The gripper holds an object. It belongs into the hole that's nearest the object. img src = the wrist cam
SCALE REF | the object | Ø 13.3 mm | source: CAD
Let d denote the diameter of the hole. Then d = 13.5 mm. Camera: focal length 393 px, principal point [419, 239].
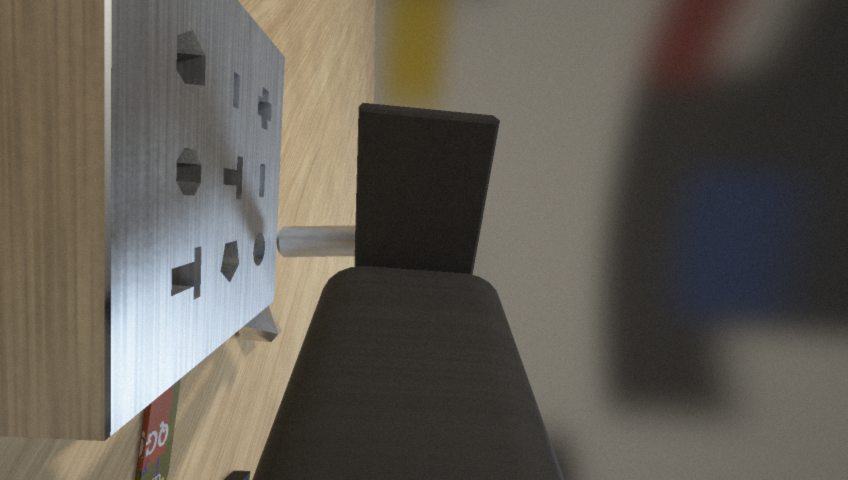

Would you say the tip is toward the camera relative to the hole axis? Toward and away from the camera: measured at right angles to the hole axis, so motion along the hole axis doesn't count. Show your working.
Tip at [280, 241], hole at [259, 249]
Gap along the axis ≈ 6.7 mm
Pushed straight in, it lands at [264, 240]
Its miss has a component of 4.5 px away from the camera
Scale that way ≈ 0.82 px/mm
Offset = 4.5 / 0.82 = 5.5 mm
=> No
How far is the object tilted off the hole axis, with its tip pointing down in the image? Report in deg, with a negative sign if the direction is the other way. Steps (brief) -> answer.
Tip at [280, 241]
30 mm back along its center line: [351, 240]
If it were straight, that would be at [351, 247]
The difference has a component of 6.4 px up in the image
At about 2.33 px/mm, that's 6.4 / 2.33 = 2.7 mm
Its rear end leans asin(2.7 / 30) = 5° that way, so its tip points down in the image
=> 5
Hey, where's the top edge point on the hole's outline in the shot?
[260, 233]
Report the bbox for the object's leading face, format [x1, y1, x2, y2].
[276, 230, 284, 253]
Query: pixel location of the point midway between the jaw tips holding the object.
[404, 231]
